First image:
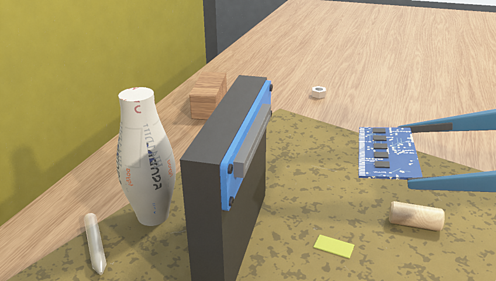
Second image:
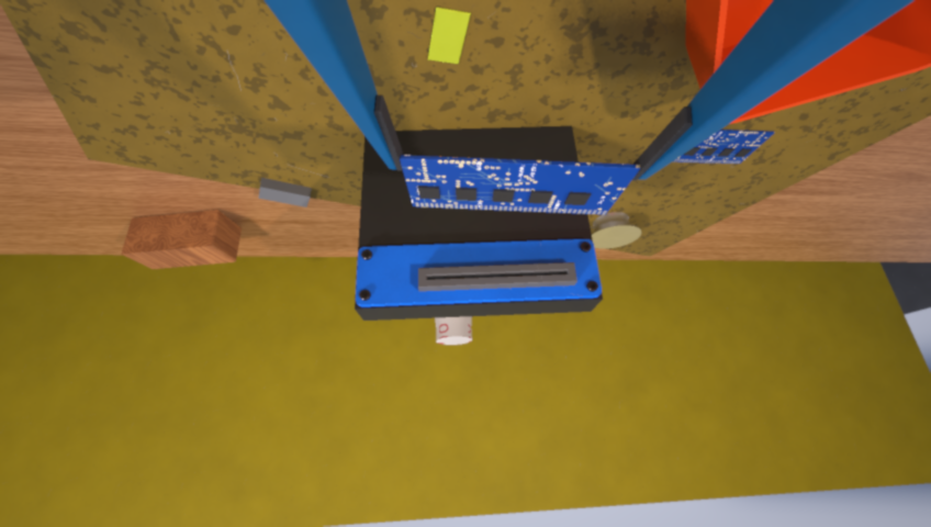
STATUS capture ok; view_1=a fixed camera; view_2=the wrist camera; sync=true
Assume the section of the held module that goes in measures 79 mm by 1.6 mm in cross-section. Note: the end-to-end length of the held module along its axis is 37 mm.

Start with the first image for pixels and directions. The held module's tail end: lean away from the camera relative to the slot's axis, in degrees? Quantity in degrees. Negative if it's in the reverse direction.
-2

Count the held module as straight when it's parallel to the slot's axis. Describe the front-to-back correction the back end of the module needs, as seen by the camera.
Leaning away from the camera

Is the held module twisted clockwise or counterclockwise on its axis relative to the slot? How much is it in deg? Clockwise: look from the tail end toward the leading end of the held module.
clockwise, 5°

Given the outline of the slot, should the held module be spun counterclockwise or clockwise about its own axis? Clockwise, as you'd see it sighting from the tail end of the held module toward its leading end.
counterclockwise

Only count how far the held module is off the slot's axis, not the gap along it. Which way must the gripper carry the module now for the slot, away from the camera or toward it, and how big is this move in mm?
Toward the camera, 1.4 mm.

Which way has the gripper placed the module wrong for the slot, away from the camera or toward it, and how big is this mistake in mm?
Away from the camera, 1.4 mm.

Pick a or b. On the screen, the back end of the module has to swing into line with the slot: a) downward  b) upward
a

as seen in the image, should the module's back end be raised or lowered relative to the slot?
it should be lowered.
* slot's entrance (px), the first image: [259, 137]
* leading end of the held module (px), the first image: [358, 149]
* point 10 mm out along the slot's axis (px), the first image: [272, 138]
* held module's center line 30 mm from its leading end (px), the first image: [404, 150]
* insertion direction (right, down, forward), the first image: [-0.97, -0.11, 0.21]
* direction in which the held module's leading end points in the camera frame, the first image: [-0.97, -0.02, 0.24]
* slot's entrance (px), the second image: [497, 274]
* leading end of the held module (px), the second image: [508, 209]
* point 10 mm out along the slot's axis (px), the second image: [498, 267]
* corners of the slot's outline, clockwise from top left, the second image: [429, 275], [564, 270], [565, 273], [429, 278]
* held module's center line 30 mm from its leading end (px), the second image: [517, 172]
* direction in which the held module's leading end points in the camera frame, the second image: [0.00, 0.30, 0.95]
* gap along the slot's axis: 70.3 mm
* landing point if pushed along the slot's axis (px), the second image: [495, 272]
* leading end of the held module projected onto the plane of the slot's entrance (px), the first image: [259, 138]
